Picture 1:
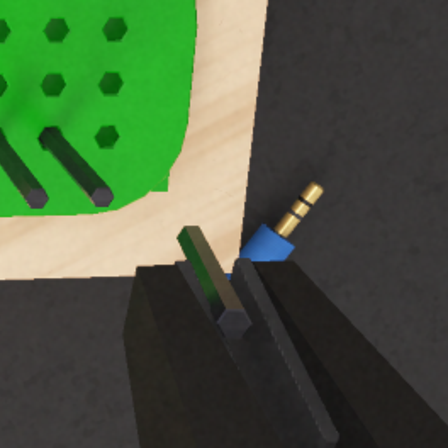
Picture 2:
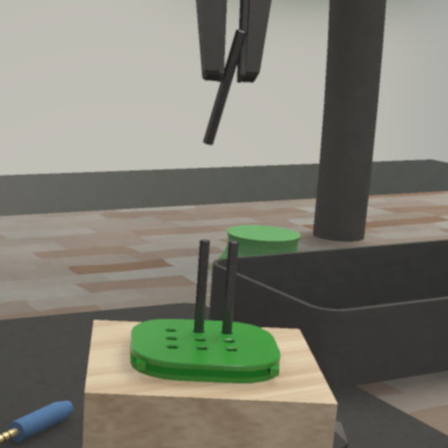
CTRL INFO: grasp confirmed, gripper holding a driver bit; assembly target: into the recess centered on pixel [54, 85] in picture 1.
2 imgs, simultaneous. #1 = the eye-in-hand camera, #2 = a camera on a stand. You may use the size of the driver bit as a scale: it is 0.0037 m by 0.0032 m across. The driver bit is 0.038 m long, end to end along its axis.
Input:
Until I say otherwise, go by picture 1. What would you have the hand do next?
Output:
Swing the driver bit's rear end 12° to the right and 6° toward the bottom of the picture, pivoting on its leading end. Shift the driver bit 1.7 mm to the left and 3.9 mm toward the top of the picture. Then guide it straight in.

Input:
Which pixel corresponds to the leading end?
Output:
[190, 237]

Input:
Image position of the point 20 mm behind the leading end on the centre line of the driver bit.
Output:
[211, 278]

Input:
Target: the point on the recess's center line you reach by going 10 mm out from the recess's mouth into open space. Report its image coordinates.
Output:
[68, 99]

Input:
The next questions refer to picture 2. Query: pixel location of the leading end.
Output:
[207, 143]

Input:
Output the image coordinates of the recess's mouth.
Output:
[200, 339]

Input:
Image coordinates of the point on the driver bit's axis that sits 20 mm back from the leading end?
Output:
[225, 85]

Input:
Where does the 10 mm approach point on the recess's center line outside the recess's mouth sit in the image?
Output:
[202, 312]

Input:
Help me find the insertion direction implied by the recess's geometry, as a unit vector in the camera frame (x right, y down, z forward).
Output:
[-0.04, 0.95, 0.30]

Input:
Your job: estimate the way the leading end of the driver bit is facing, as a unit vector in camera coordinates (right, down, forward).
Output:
[-0.25, 0.89, 0.38]

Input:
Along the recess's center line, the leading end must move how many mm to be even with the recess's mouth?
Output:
67.6 mm

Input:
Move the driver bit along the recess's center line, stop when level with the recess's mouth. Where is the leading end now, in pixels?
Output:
[194, 335]

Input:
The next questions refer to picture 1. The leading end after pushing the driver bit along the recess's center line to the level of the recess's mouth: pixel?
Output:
[62, 107]

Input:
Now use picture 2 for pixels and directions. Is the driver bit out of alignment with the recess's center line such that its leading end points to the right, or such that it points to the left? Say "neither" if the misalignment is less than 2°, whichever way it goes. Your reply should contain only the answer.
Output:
Left

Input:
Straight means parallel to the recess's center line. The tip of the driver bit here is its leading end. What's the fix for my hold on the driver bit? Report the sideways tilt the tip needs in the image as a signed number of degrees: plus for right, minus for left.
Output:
13°
